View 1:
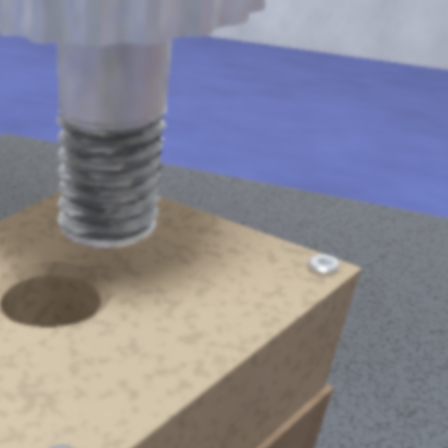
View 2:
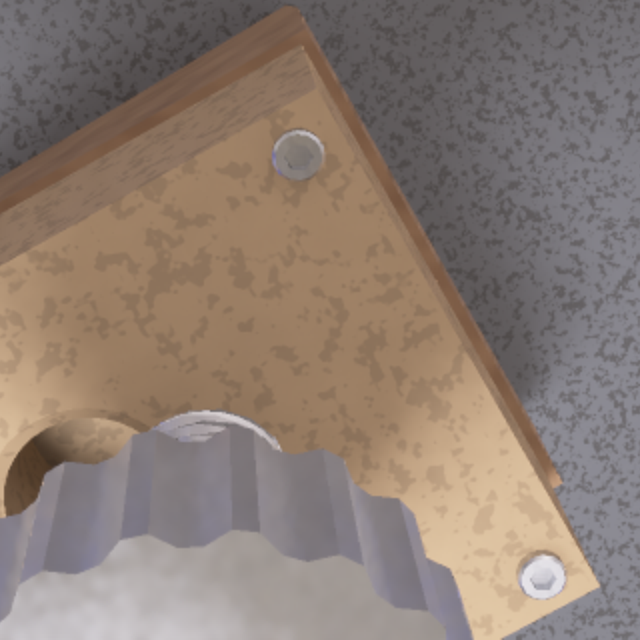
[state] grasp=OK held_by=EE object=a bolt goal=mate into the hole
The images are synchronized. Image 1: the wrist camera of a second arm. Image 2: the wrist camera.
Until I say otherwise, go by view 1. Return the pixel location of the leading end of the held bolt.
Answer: [107, 226]
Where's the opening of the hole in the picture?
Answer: [50, 293]
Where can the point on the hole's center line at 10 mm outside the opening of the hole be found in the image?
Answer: [49, 248]
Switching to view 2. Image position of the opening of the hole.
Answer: [88, 505]
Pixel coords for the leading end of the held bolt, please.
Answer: [206, 486]
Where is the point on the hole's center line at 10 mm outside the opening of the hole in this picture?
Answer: [82, 543]
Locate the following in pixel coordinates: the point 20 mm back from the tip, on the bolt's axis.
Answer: [206, 570]
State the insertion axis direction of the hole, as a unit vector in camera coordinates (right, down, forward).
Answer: [-0.06, -0.24, 0.97]
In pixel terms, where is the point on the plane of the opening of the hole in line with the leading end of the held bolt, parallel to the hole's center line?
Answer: [206, 454]
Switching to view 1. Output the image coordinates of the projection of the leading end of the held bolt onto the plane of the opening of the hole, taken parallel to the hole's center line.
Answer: [105, 266]
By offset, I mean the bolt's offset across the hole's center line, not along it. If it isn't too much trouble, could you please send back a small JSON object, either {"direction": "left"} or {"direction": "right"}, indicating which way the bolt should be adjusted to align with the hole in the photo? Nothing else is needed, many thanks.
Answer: {"direction": "left"}
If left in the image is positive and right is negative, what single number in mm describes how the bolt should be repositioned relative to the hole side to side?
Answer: +11.4 mm
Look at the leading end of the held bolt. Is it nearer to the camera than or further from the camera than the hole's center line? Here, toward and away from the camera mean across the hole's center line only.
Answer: Further
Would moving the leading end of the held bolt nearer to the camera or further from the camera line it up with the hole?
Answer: Nearer
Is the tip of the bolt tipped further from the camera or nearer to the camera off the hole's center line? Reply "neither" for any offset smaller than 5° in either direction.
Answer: neither
